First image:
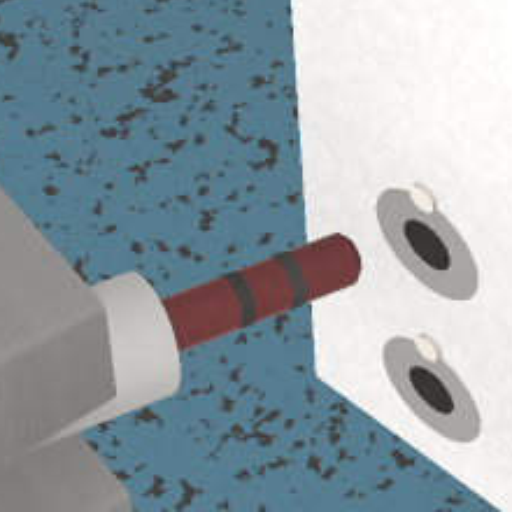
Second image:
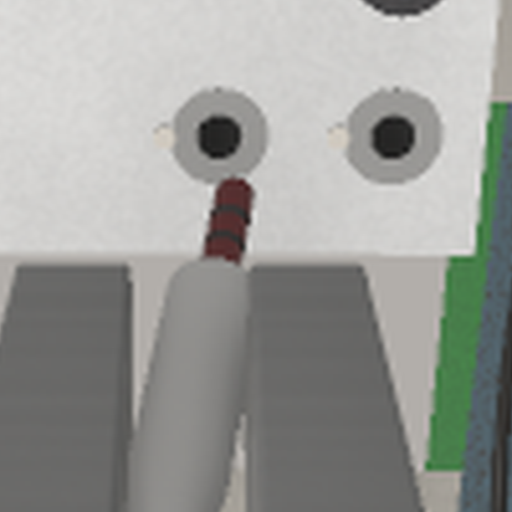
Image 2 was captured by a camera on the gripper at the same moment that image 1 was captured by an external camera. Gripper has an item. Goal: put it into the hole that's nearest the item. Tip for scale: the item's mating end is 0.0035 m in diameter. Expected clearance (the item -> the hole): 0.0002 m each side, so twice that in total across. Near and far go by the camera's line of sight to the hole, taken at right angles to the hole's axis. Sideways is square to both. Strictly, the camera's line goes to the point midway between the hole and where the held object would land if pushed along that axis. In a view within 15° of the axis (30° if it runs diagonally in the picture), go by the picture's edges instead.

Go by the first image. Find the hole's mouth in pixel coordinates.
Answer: (427, 244)
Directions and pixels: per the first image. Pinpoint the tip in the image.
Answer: (352, 255)
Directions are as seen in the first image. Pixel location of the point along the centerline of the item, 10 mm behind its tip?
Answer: (209, 310)
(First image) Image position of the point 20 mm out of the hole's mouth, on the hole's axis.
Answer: (196, 448)
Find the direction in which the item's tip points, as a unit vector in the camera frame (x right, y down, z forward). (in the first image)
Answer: [0.80, -0.24, 0.55]
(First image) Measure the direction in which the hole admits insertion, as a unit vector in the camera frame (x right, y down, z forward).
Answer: [0.61, -0.50, 0.62]
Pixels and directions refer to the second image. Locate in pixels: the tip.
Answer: (235, 190)
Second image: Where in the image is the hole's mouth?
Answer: (219, 137)
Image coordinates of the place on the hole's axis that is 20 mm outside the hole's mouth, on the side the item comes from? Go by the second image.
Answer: (221, 222)
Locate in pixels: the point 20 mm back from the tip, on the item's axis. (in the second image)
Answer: (204, 344)
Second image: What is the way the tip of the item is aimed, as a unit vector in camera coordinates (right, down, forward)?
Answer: [0.16, -0.75, 0.64]
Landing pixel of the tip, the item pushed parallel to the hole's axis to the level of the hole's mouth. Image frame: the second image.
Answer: (235, 178)
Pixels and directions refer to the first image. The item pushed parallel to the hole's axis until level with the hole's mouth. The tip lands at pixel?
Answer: (383, 228)
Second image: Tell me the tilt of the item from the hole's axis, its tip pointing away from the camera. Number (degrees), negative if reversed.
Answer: -17
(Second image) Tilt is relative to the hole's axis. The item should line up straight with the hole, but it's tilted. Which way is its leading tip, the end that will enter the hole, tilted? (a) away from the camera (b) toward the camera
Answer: b
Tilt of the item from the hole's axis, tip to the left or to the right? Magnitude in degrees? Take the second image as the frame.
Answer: right, 9°
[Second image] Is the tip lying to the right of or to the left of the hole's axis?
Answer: right
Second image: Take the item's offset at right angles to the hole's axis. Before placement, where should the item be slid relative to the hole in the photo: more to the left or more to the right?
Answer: It should be slid more to the left.
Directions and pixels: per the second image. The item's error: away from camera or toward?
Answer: Away from the camera.
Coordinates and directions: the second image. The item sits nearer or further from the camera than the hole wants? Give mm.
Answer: Further, 3.9 mm.
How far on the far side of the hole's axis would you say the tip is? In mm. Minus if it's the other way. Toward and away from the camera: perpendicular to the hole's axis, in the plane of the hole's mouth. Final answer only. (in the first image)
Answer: 3.2
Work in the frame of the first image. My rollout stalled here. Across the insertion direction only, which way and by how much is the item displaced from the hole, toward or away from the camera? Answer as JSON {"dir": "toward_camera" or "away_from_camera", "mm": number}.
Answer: {"dir": "away_from_camera", "mm": 3.2}
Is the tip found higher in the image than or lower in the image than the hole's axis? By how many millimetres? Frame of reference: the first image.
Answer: higher, 2.6 mm
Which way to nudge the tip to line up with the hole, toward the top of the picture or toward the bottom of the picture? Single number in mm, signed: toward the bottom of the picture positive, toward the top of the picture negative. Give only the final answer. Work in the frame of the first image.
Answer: 2.6
